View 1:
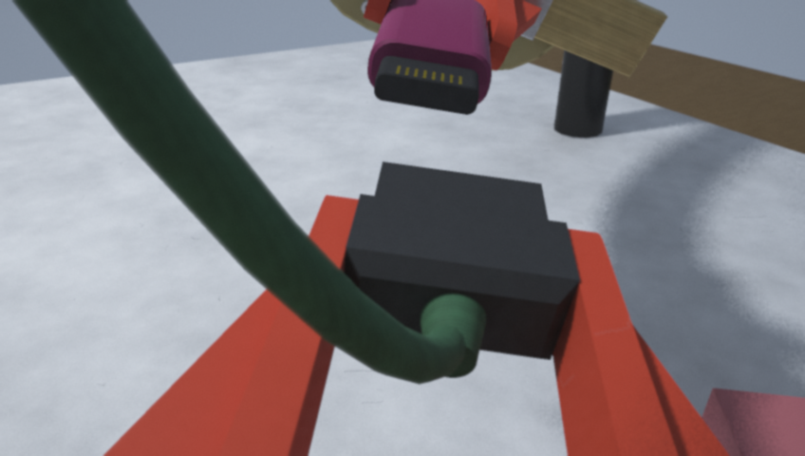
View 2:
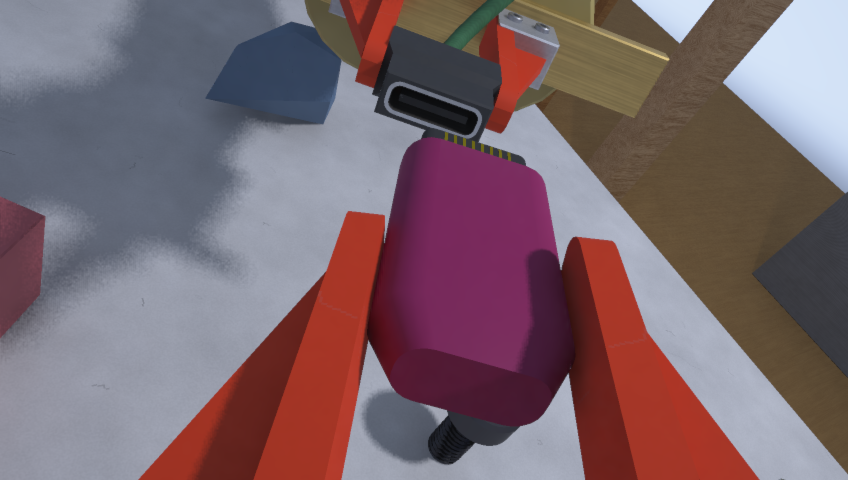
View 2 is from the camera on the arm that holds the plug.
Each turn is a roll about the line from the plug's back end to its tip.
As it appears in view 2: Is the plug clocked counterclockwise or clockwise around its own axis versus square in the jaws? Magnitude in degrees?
Clockwise, 12°
